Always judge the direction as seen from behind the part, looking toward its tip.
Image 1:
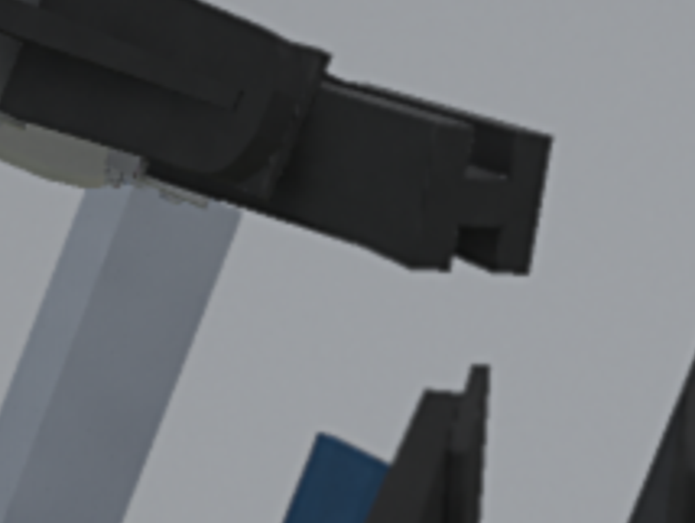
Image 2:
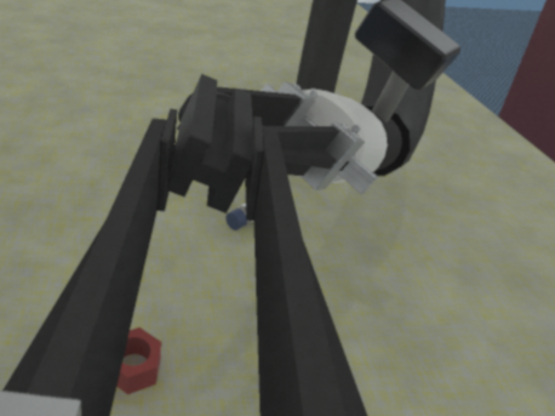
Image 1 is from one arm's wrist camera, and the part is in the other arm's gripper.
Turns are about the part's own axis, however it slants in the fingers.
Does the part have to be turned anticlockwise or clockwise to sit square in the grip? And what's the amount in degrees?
anticlockwise, 18°
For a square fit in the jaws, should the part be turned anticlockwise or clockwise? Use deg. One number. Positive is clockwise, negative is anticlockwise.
-18
